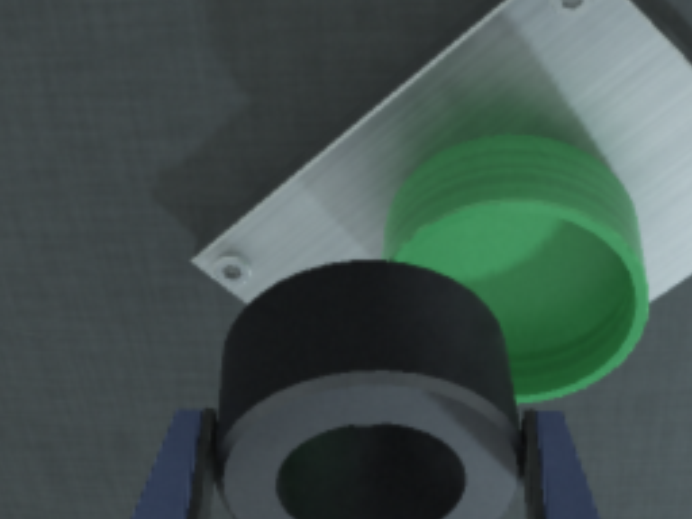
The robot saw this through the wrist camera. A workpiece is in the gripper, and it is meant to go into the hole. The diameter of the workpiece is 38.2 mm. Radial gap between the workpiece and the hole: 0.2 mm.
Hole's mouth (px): (513, 310)
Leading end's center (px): (364, 367)
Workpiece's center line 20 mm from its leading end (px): (371, 483)
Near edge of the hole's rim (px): (521, 211)
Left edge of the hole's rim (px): (390, 305)
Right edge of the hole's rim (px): (635, 313)
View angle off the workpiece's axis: 45 deg
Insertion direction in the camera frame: [0.05, -0.54, 0.84]
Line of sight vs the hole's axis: 42 deg
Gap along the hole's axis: 26.6 mm
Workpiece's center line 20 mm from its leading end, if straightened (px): (351, 480)
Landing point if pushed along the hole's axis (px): (379, 244)
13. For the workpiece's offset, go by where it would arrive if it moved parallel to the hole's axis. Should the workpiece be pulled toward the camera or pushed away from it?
pushed
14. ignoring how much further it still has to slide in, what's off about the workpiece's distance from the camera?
it's too close
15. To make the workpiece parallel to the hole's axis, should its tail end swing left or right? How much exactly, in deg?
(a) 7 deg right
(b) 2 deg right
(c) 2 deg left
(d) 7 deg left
d
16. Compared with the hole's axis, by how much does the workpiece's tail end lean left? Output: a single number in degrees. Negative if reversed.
-7
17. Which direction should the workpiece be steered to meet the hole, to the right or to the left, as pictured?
It should be steered to the right.
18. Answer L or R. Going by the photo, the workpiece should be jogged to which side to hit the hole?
R
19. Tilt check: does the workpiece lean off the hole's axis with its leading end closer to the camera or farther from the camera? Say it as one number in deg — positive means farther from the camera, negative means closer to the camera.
-1
